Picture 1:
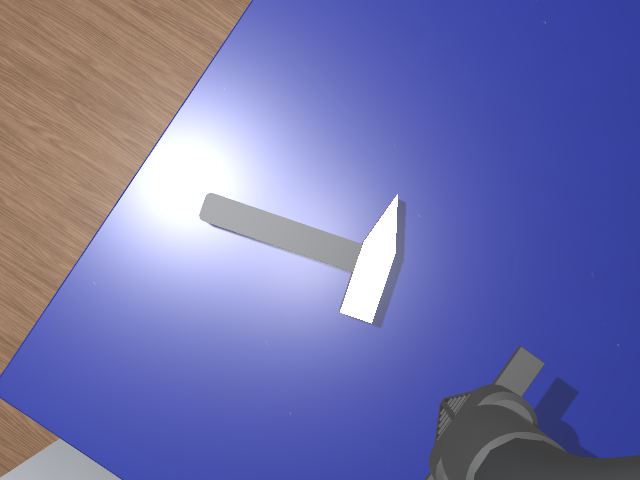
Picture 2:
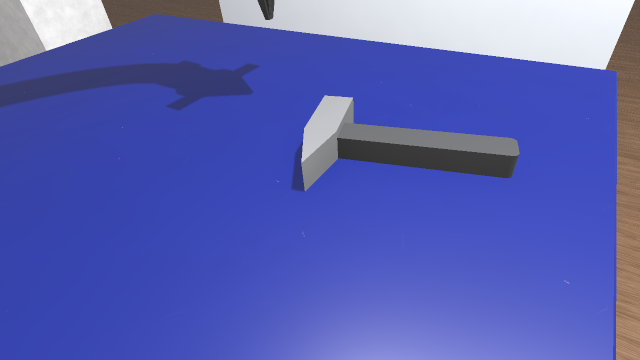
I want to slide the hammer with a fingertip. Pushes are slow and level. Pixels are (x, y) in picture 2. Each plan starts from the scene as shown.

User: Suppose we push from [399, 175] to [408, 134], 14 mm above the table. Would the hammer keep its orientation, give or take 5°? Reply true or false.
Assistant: false

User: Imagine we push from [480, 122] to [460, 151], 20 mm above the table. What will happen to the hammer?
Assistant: It slides, and turns clockwise by about 15° (seen from above).

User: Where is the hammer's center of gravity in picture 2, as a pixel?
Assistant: [333, 134]

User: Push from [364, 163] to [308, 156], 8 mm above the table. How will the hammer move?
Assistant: It slides, and turns clockwise by about 25° (seen from above).

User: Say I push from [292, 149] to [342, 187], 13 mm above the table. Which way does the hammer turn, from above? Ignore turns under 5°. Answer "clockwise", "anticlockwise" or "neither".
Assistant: anticlockwise

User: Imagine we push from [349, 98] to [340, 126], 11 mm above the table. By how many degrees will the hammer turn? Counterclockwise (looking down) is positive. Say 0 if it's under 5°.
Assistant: 0
